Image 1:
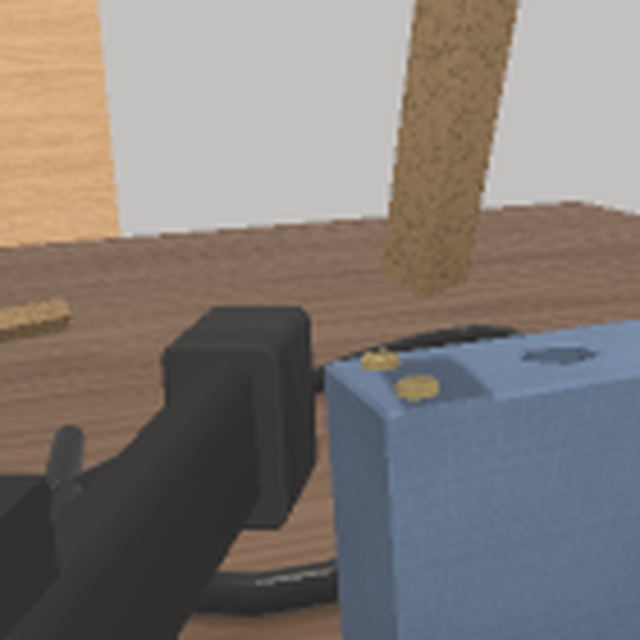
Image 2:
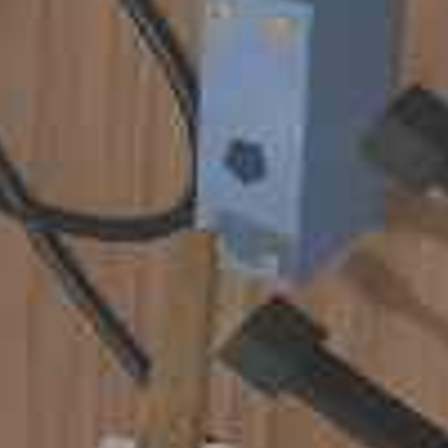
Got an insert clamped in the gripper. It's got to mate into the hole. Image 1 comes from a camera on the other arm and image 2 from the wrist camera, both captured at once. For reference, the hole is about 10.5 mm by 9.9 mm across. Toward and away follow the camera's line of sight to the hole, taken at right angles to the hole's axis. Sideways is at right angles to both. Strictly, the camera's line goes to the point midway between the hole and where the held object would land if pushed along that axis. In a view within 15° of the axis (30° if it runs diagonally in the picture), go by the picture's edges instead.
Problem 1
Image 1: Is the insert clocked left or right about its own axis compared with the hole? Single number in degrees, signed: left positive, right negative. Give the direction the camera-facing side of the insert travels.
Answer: 0
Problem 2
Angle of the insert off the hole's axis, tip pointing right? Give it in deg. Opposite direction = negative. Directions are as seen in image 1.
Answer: -11
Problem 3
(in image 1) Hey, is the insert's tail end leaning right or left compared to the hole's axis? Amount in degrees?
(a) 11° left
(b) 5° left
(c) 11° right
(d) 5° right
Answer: c
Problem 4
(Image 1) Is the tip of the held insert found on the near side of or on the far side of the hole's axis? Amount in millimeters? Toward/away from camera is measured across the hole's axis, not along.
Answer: near side, 2.7 mm
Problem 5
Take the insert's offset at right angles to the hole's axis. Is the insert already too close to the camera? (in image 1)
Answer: Yes
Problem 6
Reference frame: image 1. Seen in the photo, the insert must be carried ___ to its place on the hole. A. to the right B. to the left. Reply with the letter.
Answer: A
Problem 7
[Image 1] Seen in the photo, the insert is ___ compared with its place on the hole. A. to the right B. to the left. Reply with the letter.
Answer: B
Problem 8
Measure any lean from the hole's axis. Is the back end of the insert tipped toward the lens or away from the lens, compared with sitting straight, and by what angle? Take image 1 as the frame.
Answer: Toward the lens, 28°
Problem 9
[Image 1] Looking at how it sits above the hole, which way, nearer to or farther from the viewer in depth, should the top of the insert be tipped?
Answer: Away from the viewer
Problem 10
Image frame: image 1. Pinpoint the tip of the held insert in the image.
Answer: (423, 270)
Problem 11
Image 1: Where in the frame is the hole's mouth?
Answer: (559, 352)
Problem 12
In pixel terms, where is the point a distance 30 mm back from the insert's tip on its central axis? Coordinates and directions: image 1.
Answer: (458, 43)
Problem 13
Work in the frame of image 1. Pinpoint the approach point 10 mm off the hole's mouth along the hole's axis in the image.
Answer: (557, 273)
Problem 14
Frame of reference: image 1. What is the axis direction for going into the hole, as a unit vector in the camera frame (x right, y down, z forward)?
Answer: [0.03, 0.98, 0.18]
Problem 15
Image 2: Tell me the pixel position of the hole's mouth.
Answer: (244, 162)
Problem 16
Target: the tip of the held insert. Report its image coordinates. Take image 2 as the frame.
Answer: (195, 246)
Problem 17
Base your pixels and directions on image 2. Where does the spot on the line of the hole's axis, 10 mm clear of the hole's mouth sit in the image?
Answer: (218, 179)
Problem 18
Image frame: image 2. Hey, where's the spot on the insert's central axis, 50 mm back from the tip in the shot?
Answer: (178, 385)
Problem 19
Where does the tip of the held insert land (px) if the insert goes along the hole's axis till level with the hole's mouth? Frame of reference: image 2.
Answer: (225, 226)
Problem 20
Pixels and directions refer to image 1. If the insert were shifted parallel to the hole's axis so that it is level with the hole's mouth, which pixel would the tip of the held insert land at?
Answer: (428, 364)
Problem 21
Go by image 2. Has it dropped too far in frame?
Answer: Yes
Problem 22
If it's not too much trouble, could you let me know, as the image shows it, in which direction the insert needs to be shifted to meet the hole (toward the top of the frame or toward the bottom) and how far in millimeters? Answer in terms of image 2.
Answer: Toward the top of the frame, 8.9 mm
